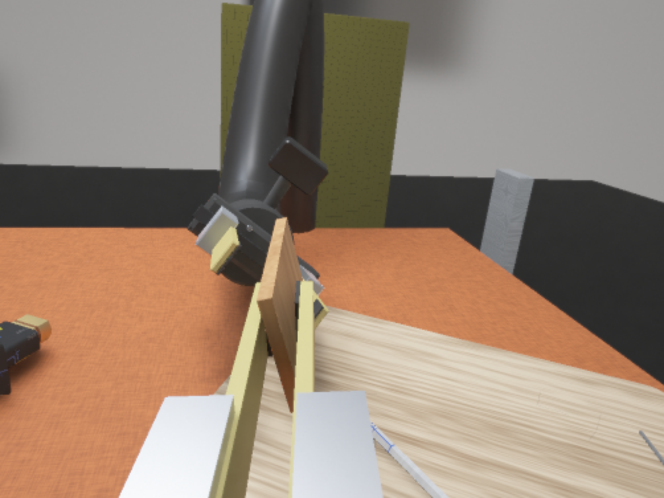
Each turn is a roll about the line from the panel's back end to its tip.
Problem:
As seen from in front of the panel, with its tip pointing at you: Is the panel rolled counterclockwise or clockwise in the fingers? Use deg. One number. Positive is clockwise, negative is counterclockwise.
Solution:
11

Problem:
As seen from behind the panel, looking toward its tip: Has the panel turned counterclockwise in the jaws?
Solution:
yes

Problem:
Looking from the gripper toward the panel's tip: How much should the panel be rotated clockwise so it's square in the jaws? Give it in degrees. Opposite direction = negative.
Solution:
11

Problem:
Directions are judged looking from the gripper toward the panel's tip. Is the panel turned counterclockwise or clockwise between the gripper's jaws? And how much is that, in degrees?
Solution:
counterclockwise, 11°
